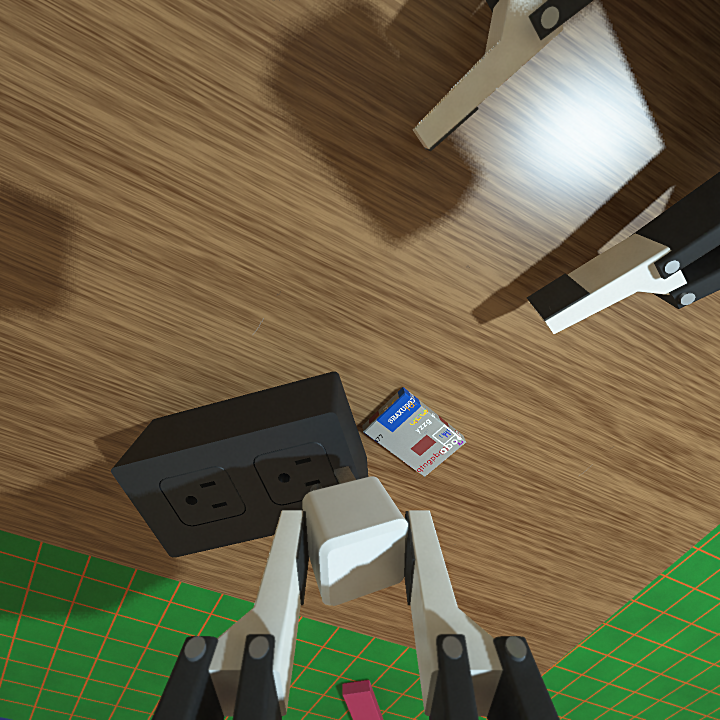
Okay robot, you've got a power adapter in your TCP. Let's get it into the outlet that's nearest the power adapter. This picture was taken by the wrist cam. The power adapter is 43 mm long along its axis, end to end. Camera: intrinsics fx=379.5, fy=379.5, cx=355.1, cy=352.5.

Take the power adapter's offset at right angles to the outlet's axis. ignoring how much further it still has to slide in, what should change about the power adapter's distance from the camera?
make it farther
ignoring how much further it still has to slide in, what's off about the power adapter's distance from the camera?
it's too close
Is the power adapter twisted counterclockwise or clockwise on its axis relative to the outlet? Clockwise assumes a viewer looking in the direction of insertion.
Clockwise
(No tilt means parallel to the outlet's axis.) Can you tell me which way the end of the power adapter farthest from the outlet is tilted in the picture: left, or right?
Right
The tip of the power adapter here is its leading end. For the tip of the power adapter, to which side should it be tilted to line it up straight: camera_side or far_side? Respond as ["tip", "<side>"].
["tip", "camera_side"]
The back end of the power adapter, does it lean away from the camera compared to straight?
No
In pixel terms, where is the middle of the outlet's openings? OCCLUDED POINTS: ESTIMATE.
(296, 474)
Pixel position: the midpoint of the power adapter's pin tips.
(329, 484)
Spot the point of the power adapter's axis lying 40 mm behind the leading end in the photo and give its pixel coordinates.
(364, 560)
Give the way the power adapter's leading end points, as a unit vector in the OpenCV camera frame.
[-0.34, -0.30, 0.89]
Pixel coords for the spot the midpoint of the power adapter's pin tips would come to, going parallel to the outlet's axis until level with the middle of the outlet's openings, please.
(330, 468)
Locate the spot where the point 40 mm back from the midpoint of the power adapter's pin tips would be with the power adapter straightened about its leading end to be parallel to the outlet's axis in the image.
(324, 574)
